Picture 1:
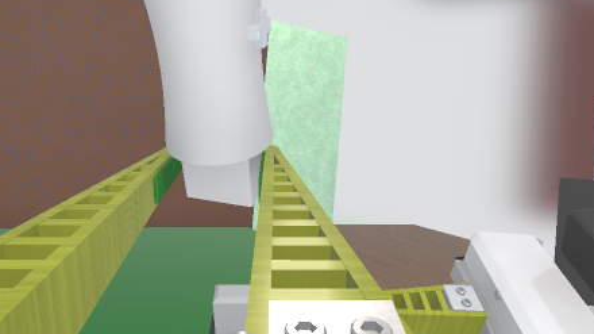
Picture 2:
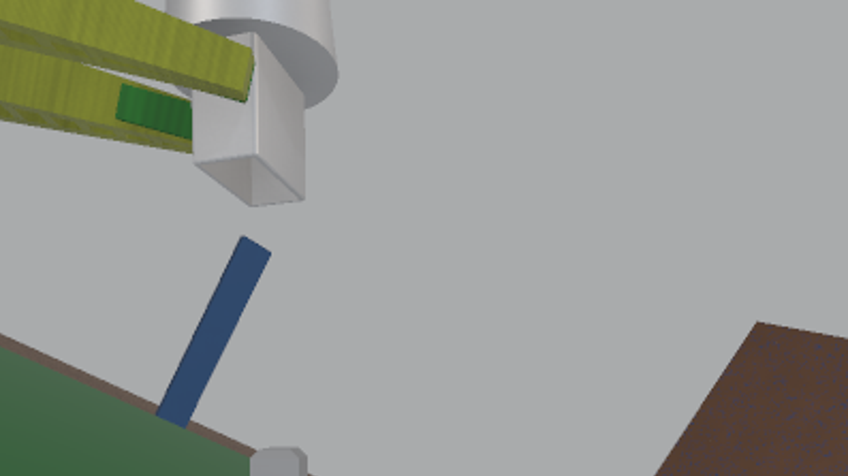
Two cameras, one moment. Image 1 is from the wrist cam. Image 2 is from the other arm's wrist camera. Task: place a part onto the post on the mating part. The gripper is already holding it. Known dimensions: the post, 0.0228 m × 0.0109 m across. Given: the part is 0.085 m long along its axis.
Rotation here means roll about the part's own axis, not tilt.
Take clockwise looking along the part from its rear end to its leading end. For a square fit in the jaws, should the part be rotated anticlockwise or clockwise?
Anticlockwise
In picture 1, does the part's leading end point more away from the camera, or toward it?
Away
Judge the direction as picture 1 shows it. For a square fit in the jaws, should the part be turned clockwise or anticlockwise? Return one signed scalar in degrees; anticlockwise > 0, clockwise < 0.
18
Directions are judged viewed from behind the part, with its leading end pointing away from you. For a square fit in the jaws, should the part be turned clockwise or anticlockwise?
Anticlockwise
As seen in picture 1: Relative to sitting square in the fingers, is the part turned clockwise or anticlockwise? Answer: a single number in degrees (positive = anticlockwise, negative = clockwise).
-18
